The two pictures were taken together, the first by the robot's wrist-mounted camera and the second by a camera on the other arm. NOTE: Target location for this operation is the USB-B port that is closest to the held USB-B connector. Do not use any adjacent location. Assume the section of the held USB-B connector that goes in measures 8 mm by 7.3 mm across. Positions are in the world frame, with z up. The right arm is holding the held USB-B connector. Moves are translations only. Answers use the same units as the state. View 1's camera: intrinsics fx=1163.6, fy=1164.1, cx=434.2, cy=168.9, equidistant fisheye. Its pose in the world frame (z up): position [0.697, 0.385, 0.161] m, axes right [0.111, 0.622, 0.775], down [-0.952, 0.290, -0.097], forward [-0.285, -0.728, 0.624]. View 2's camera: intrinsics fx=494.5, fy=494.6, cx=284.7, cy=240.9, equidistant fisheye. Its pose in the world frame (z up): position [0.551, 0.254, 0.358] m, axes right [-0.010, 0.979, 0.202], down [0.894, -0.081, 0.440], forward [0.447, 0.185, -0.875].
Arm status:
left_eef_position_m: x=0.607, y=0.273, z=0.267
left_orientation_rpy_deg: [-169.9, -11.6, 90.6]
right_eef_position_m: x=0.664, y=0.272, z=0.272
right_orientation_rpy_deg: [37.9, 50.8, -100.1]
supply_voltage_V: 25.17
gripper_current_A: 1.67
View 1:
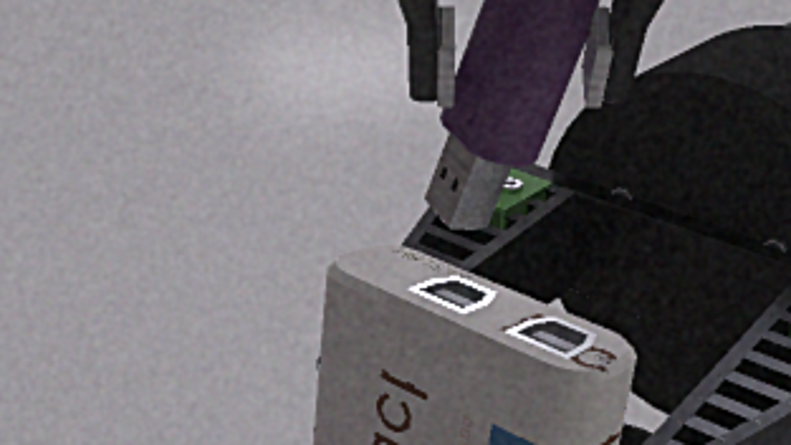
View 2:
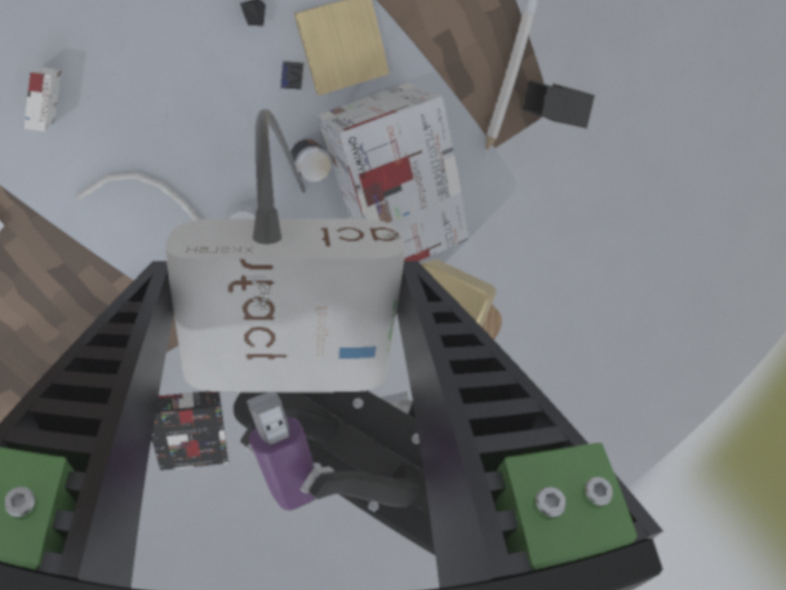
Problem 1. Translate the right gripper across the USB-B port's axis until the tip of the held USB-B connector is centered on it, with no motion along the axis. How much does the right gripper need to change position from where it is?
x=0.000, y=0.002, z=0.000

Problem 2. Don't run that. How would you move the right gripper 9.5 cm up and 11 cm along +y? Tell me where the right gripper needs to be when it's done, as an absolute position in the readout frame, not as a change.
x=0.664, y=0.382, z=0.367
